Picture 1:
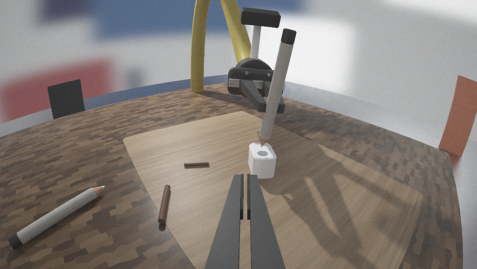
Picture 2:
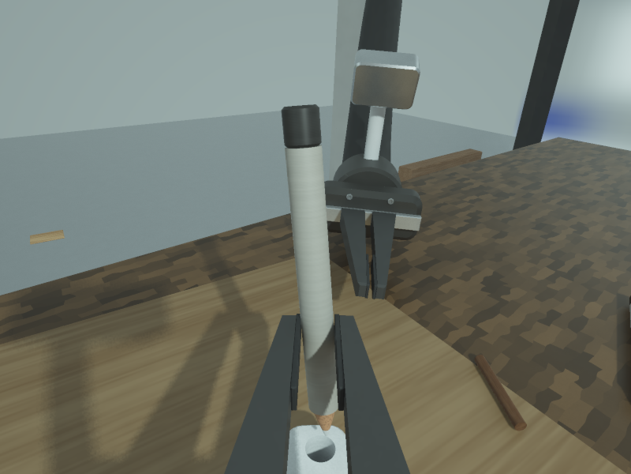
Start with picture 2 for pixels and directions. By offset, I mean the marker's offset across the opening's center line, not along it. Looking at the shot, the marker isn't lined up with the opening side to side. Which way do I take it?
Left
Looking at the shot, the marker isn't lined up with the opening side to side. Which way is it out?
Right
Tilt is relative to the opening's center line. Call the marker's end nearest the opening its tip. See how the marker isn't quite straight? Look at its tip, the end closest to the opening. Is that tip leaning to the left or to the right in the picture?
Right
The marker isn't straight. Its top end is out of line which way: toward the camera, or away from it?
away
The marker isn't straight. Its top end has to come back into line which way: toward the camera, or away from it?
toward
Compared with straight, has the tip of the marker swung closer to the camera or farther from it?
closer
